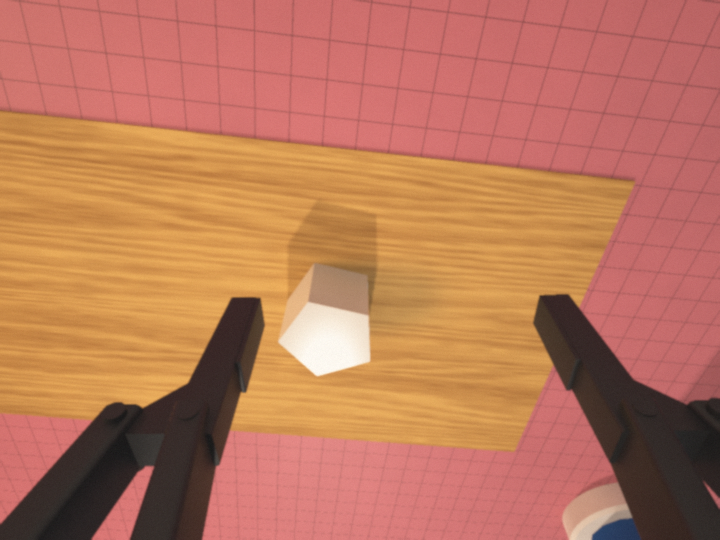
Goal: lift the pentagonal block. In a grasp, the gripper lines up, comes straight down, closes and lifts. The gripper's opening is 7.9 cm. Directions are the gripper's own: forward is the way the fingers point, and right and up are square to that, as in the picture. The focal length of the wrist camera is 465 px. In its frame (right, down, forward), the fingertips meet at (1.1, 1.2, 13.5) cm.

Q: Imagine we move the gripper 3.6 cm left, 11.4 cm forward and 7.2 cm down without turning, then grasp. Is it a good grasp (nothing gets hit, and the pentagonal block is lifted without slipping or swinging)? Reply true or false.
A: true
